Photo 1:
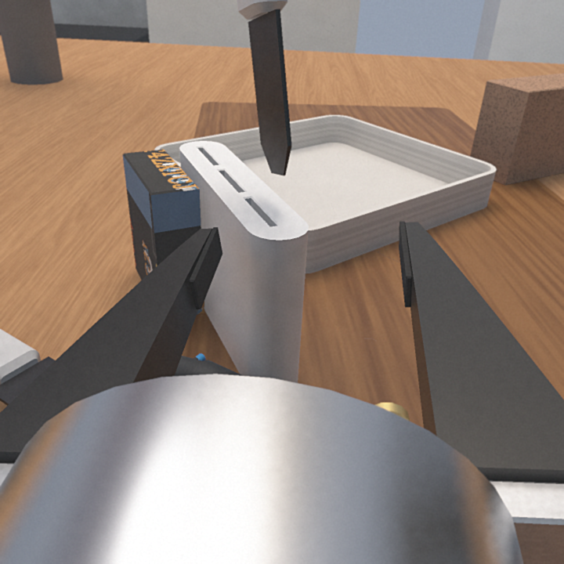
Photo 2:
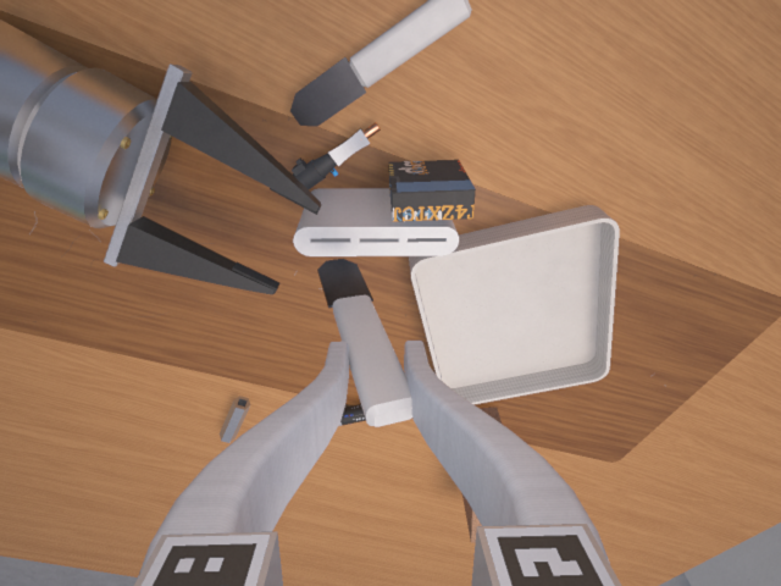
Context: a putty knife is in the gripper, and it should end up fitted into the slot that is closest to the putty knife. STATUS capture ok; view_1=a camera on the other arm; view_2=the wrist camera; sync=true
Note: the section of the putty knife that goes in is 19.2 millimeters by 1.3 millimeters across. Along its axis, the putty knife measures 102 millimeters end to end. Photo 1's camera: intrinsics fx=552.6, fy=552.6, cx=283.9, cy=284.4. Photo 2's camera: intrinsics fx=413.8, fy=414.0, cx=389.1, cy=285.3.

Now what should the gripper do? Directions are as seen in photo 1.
Tilt the putty knife's tail end 7° right and 13° toward the camera, pivoting on its tip. Shift the putty knife 4.6 mm left and 4.6 mm toward the camera. Then slide it straight in.
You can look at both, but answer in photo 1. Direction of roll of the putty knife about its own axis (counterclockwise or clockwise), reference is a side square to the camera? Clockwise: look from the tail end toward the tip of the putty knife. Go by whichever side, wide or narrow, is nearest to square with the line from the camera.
counterclockwise
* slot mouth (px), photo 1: (260, 210)
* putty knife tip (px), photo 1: (278, 174)
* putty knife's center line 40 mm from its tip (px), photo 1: (263, 14)
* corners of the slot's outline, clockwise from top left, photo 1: (244, 197), (251, 196), (278, 225), (270, 226)
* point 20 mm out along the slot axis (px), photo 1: (261, 139)
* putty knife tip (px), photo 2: (334, 260)
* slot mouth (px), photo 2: (330, 240)
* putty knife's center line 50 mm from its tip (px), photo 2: (356, 317)
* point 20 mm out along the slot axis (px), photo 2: (326, 260)
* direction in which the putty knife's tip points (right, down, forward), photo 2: [-0.28, -0.51, 0.81]
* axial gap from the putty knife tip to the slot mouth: 9.0 mm
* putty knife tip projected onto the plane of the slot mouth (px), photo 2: (335, 251)
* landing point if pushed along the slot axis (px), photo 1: (277, 204)
